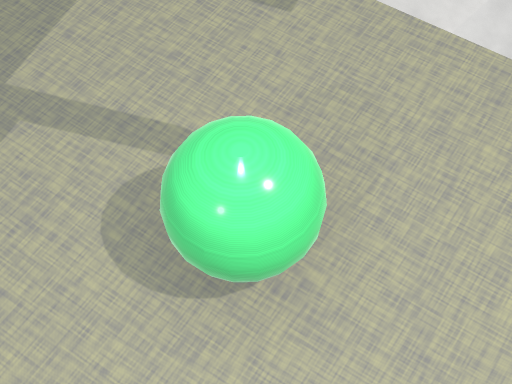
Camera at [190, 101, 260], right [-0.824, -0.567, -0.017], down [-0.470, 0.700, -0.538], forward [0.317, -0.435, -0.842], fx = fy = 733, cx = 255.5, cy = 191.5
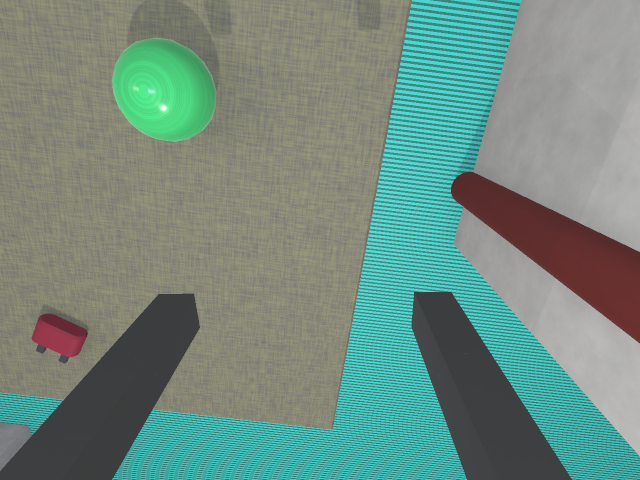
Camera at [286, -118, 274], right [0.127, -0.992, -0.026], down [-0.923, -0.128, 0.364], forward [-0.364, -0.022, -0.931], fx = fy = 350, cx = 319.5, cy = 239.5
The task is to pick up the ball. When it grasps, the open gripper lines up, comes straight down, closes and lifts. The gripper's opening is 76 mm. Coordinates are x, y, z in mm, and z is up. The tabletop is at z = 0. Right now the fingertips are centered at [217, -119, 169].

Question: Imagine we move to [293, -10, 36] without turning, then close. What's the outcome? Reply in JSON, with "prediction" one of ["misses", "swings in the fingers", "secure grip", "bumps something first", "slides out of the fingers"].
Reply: {"prediction": "secure grip"}

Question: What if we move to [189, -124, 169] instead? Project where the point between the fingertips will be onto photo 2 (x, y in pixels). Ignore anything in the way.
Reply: [309, 373]

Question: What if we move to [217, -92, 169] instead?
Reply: [227, 300]
